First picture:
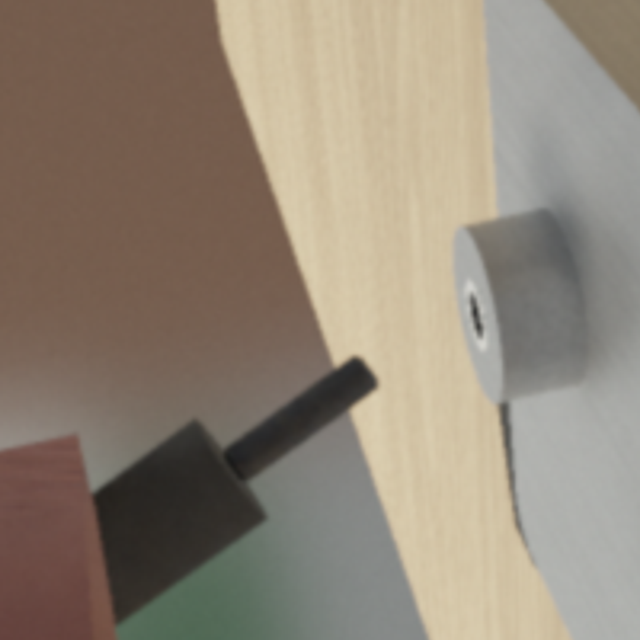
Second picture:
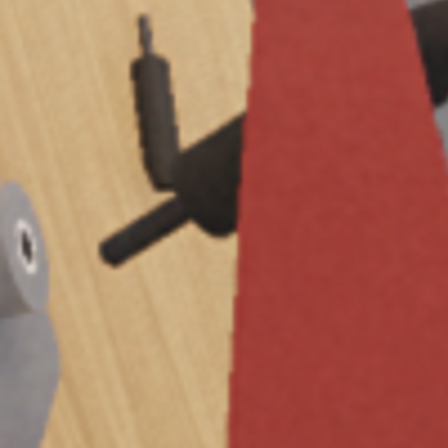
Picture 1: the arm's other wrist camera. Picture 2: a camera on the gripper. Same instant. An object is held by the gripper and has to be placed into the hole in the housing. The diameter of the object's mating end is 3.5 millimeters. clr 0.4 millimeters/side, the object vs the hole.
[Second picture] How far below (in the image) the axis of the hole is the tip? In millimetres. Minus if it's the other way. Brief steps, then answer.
Tip at (105, 256), hole at (26, 246)
Gap along the axis ≈ 10.2 mm
Pushed straight in, it lands at (19, 274)
Its miss has a component of 25.9 px down in the image
Scale that way ≈ 8.91 px/mm
Offset = 25.9 / 8.91 = 2.9 mm
Final answer: 2.9

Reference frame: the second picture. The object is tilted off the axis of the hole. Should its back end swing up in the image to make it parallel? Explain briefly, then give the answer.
Tip at (105, 256)
30 mm back along its center line: (320, 121)
If it were straight, that would be at (372, 198)
The difference has a component of 84.9 px up in the image
At about 9.57 px/mm, that's 84.9 / 9.57 = 8.9 mm
Its back end leans asin(8.9 / 30) = 17° that way, so its tip points down in the image
Final answer: no

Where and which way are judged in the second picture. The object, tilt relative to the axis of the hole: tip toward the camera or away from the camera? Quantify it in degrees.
away, 18°

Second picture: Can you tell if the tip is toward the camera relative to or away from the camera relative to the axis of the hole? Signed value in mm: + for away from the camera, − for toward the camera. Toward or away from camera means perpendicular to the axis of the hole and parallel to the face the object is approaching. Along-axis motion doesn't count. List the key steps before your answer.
The second picture: tip at (105, 256), hole at (26, 246)
The first picture: tip at (370, 368), hole at (476, 315)
Let g be the gap along the axis, d the offset away from the second picture's camera, and s the offset downward in the second picture
s ≈ 2.9 mm
In the second picture it looks 8.3 mm out along the axis: 0.95 g + 0.3 d = 8.3
In the first picture it looks 2.4 mm across the axis (down is positive): -0.84 d - 0.54 s = 2.4
Solving: g = 10.2 mm, d = -4.7 mm
Final answer: -4.7
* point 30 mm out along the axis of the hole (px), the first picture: (127, 391)
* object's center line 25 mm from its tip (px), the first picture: (125, 544)
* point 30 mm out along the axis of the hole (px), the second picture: (280, 191)
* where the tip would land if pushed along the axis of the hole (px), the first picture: (494, 341)

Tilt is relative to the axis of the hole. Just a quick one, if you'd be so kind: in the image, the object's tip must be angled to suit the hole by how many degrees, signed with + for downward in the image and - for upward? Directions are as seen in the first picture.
+24°

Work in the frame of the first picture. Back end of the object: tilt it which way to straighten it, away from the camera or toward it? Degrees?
Toward the camera, 6°

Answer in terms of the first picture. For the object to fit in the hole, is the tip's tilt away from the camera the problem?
No
